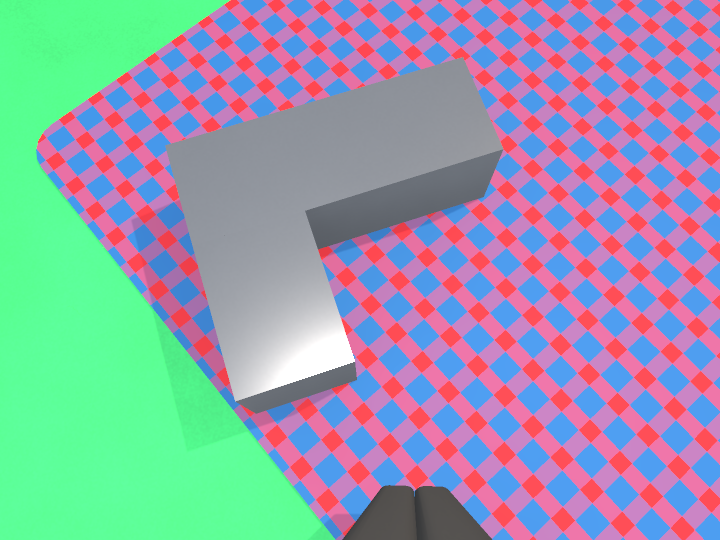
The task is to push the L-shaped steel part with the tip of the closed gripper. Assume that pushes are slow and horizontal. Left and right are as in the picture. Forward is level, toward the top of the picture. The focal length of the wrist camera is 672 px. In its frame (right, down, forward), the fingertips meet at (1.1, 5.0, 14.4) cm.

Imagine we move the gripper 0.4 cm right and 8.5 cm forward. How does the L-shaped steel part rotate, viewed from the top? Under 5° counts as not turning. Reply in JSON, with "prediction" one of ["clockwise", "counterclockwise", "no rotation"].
{"prediction": "counterclockwise"}

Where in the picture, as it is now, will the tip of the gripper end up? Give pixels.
(419, 146)

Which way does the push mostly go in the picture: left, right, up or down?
up

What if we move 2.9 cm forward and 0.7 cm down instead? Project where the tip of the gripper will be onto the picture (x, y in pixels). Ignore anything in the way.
(408, 373)
